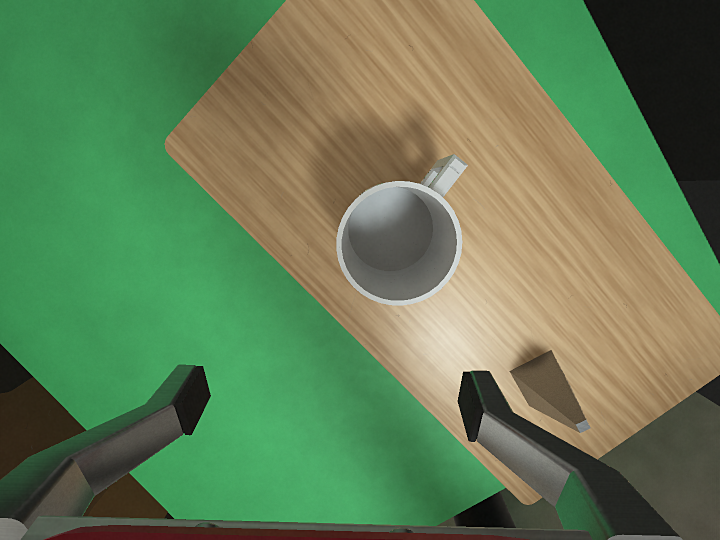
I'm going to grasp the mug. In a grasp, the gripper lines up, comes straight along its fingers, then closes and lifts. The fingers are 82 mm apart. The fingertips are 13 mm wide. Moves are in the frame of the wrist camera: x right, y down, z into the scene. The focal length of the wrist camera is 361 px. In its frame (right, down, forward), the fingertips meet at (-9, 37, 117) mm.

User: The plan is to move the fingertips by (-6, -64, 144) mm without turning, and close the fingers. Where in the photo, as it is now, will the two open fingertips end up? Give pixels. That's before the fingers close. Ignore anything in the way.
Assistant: (283, 231) and (396, 233)

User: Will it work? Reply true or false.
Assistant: true

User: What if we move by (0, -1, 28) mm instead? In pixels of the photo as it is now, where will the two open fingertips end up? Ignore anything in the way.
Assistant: (237, 357) and (440, 361)

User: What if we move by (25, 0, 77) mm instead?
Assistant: (314, 337) and (467, 339)

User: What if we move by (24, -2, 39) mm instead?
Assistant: (301, 347) and (491, 351)

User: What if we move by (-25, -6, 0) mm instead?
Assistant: (131, 362) and (382, 367)

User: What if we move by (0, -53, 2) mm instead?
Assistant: (210, 219) and (457, 222)

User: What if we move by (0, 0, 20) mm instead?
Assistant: (229, 364) and (445, 369)

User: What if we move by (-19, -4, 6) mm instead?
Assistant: (158, 362) and (397, 367)

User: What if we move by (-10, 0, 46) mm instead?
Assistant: (227, 349) and (408, 353)
